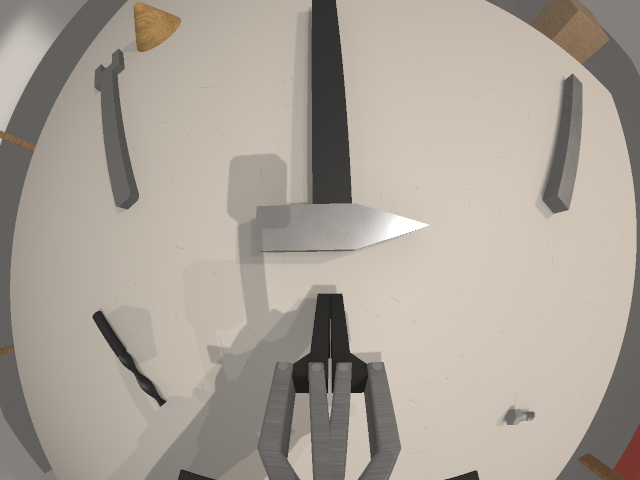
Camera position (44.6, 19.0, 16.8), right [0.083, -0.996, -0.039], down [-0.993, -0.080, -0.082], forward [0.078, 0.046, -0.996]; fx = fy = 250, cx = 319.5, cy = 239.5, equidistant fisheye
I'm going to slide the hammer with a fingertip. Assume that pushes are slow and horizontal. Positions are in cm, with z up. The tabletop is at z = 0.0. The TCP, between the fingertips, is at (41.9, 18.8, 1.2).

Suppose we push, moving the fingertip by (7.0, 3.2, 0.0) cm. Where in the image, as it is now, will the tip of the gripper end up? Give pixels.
(289, 191)

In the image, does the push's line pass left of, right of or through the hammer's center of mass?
Left of it

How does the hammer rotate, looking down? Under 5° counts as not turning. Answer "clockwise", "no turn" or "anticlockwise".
clockwise

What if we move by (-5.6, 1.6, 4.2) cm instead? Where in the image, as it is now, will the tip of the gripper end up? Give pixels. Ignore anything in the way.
(289, 413)

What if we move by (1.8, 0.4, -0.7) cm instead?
(326, 274)

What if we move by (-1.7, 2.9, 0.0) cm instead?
(282, 324)

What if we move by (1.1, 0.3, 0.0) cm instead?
(326, 286)
